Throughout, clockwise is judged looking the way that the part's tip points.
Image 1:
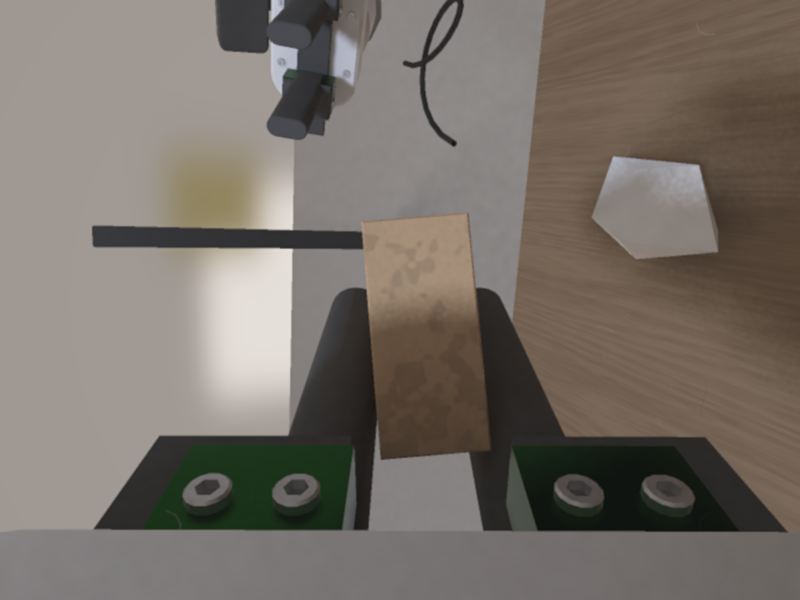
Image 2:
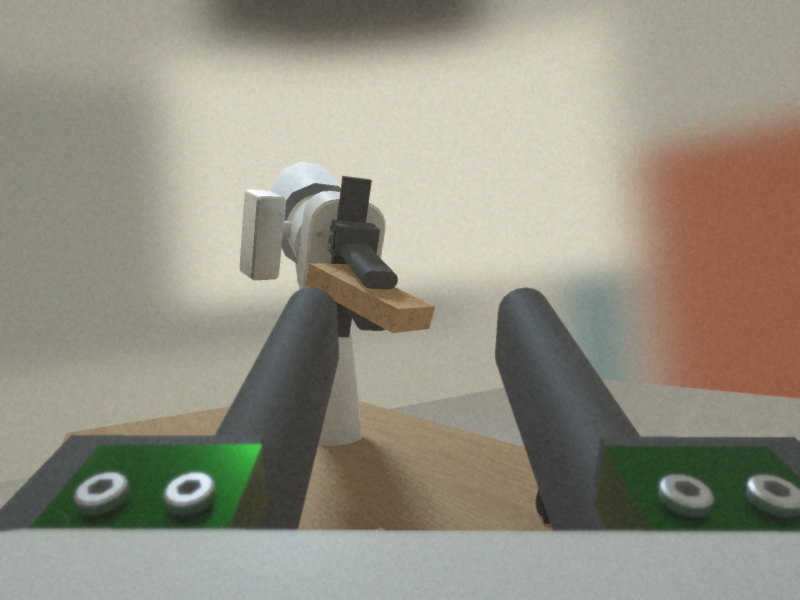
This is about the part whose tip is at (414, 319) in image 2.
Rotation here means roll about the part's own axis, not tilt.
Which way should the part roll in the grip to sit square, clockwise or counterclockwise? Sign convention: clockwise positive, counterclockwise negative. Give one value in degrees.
5
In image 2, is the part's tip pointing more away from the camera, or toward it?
toward
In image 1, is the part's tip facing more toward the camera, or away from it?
away
